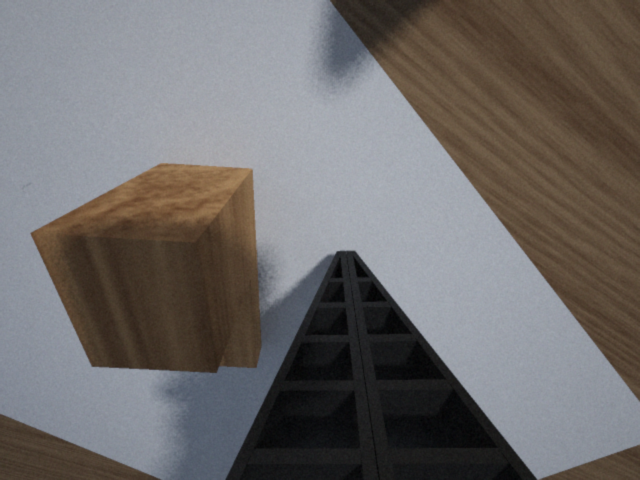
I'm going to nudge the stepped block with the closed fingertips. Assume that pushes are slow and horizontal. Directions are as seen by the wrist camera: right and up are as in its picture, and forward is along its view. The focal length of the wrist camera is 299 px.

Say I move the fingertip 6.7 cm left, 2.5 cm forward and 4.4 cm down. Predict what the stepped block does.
It slides, and turns clockwise by about 30° (seen from above).

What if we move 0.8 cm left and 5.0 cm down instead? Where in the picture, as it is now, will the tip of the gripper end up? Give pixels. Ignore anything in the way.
[324, 403]
